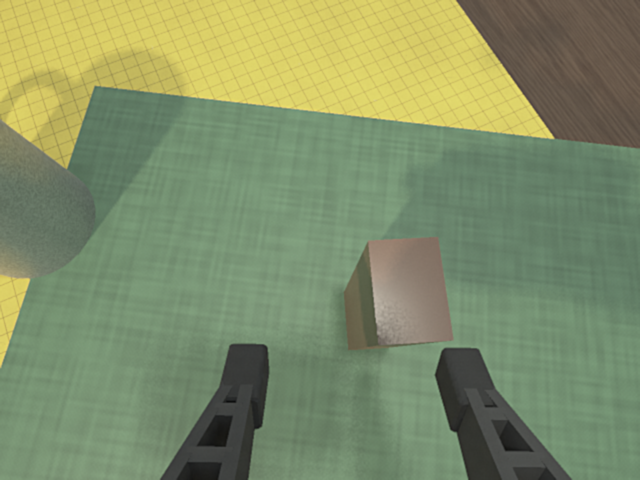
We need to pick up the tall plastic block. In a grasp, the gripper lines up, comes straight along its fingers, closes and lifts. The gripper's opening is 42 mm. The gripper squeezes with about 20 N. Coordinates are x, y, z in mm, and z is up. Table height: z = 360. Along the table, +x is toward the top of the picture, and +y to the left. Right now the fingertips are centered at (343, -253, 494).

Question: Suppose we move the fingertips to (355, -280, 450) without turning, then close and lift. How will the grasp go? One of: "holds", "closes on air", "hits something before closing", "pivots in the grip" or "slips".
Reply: holds

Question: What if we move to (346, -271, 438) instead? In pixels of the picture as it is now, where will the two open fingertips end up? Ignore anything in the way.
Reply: (331, 351) and (440, 353)

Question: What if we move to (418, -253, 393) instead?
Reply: (293, 214) and (370, 215)

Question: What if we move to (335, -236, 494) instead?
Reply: (198, 394) and (371, 396)

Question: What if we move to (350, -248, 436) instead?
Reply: (273, 339) and (380, 341)
